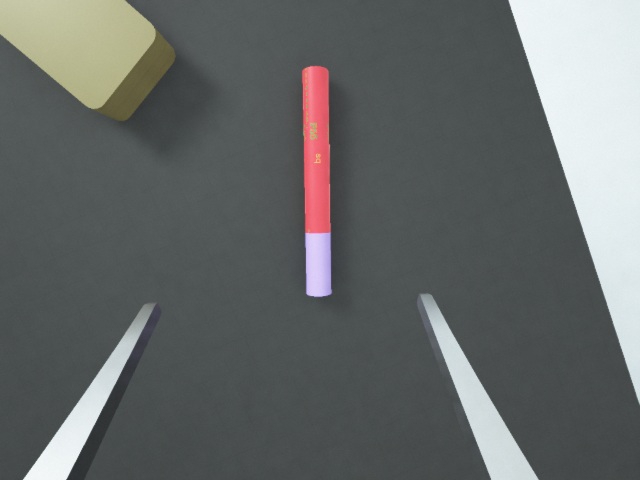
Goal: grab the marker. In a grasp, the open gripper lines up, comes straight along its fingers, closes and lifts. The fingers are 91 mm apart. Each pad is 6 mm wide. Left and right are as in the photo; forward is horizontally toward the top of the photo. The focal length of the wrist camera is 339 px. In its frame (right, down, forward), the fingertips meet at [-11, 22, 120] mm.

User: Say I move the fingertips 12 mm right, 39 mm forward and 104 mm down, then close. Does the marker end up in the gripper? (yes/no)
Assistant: yes

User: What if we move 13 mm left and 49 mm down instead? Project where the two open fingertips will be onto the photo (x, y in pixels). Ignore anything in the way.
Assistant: [178, 278] and [362, 272]

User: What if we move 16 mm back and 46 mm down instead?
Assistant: [204, 311] and [388, 304]

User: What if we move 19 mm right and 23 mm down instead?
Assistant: [231, 290] and [446, 283]

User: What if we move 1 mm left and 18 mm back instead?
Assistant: [160, 357] and [414, 348]
